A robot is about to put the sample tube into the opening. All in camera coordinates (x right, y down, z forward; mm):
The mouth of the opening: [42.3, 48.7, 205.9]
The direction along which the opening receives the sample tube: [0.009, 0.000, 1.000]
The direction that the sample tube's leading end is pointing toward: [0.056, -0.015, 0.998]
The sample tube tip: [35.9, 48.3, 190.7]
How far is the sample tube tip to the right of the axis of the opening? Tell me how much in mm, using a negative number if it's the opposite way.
-6.3
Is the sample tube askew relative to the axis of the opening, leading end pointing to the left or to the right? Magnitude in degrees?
Right, 3°
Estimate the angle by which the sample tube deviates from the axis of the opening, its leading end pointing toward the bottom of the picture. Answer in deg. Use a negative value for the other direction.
-1
